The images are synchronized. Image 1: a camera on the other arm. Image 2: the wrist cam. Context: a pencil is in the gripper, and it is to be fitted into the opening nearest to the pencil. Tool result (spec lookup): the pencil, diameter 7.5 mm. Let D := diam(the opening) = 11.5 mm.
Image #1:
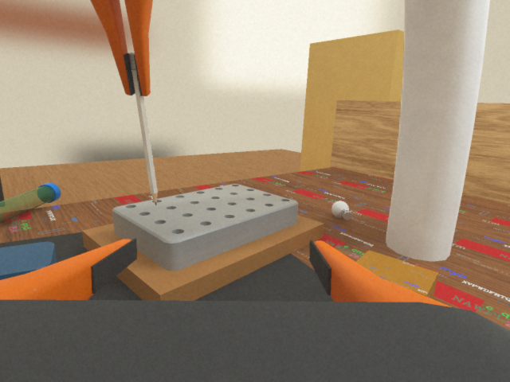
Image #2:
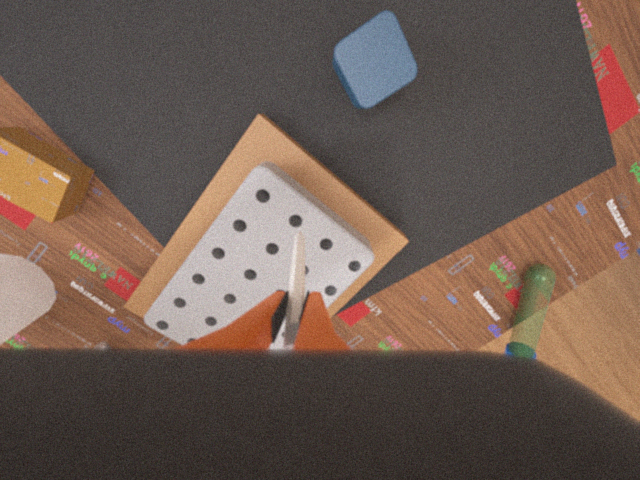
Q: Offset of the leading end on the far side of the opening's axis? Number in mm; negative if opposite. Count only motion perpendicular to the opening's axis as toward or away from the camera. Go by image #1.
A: 4.7

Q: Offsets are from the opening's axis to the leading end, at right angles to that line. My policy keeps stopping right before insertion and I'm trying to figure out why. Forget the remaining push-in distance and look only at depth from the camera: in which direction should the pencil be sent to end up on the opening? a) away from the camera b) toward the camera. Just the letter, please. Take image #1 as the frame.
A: b

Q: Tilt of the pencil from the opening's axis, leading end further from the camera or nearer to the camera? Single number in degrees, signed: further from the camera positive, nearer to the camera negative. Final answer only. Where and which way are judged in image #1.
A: 3

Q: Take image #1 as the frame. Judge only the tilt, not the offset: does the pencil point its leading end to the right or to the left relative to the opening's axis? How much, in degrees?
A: 5° right

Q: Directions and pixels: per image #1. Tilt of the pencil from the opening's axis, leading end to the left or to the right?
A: right

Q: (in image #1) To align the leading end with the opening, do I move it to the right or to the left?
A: right

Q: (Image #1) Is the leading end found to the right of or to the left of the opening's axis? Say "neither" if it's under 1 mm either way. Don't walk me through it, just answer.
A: left
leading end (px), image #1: [156, 205]
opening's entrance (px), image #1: [160, 222]
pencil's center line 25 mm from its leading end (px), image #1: [152, 181]
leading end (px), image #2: [300, 232]
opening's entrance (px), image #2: [295, 221]
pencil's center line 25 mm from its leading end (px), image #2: [299, 242]
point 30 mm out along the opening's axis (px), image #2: [291, 234]
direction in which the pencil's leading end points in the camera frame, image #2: [-0.09, -0.30, 0.95]
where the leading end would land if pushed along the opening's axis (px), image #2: [301, 224]
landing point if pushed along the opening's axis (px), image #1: [156, 220]

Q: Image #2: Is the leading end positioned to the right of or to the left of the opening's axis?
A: right

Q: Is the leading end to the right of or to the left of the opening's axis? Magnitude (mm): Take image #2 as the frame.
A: 5.6 mm right
